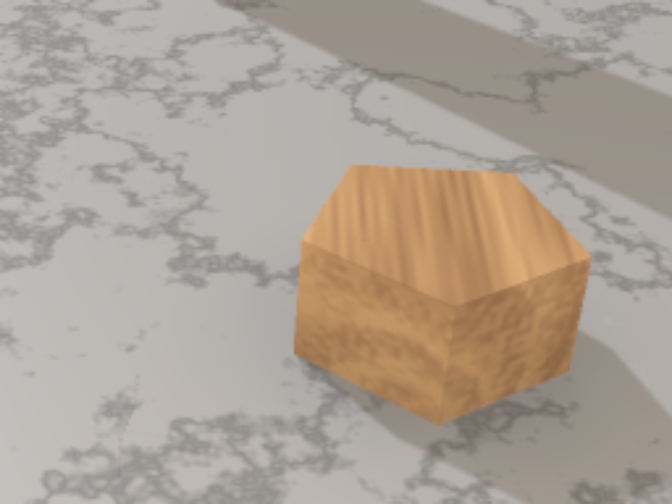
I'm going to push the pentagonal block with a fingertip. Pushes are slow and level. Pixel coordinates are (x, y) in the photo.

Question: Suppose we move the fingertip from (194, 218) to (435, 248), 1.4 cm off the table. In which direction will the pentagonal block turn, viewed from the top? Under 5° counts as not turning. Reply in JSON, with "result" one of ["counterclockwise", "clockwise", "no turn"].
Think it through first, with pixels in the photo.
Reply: In the photo, it goes mostly right.
The center of mass is at (433, 281). Projected to the push's height, it's at (432, 288).
The push's line passes above the center of mass.
Pushing right, above the center of mass, turns it clockwise.
Answer: {"result": "clockwise"}
